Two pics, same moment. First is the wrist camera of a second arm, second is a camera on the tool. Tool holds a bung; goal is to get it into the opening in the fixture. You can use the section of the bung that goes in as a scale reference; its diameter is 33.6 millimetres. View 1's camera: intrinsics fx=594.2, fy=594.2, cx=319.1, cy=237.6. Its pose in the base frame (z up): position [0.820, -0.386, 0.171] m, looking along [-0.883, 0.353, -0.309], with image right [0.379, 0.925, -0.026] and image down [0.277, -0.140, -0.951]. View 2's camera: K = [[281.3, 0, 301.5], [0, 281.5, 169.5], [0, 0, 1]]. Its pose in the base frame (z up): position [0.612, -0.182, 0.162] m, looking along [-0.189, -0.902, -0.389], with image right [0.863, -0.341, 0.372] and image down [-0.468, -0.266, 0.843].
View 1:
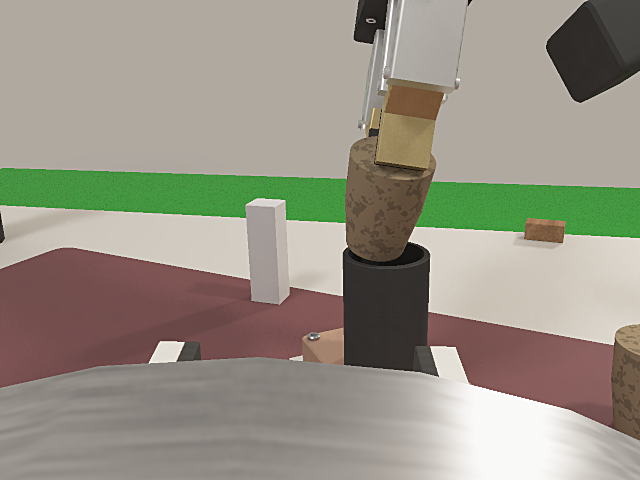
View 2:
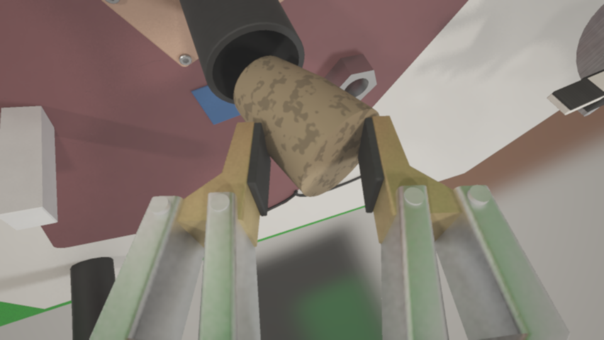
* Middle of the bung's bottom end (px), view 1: (374, 242)
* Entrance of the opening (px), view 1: (386, 252)
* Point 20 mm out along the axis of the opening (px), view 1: (386, 210)
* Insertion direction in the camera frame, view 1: [0.03, 0.95, 0.31]
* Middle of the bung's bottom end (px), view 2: (262, 88)
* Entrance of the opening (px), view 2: (257, 70)
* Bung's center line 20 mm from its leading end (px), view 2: (294, 115)
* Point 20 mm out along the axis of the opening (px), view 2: (274, 109)
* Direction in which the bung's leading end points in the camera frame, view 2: [-0.65, -0.63, 0.43]
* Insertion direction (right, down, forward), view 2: [-0.37, -0.84, 0.39]
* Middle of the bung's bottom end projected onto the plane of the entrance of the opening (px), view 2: (258, 79)
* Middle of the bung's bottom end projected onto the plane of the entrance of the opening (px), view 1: (374, 252)

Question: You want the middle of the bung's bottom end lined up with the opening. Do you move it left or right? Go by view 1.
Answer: Right

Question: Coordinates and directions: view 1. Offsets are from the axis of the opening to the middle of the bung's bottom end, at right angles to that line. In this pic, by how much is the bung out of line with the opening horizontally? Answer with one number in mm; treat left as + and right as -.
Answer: +5 mm

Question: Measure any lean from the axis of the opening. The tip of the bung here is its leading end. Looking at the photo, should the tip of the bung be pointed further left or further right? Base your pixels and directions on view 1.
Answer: It should be pointed further right.

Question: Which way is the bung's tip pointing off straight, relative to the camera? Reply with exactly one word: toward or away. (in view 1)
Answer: away

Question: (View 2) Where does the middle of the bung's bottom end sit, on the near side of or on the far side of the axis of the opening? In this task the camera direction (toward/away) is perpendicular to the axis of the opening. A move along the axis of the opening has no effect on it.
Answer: Far side

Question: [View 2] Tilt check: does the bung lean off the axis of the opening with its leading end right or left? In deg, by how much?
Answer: Left, 20°
